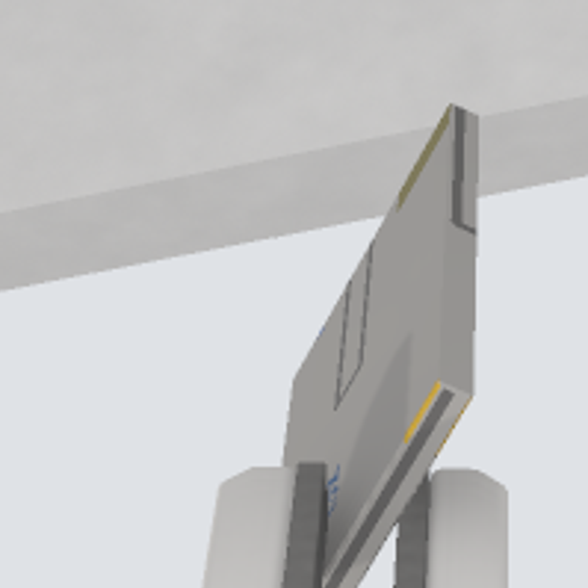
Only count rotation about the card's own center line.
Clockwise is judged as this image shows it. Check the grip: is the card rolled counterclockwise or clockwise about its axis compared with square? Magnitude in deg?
Clockwise, 27.2°
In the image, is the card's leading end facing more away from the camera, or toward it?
Away
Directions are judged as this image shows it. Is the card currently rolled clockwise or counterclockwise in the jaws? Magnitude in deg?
Clockwise, 27.2°
